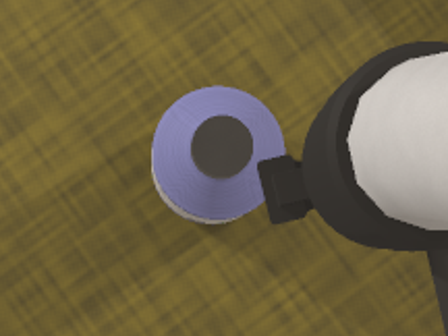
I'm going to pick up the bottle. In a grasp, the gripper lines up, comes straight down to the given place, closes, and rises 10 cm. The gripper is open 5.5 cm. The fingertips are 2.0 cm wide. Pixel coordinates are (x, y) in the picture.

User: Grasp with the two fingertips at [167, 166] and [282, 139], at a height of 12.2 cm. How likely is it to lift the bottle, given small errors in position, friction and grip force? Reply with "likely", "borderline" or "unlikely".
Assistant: likely
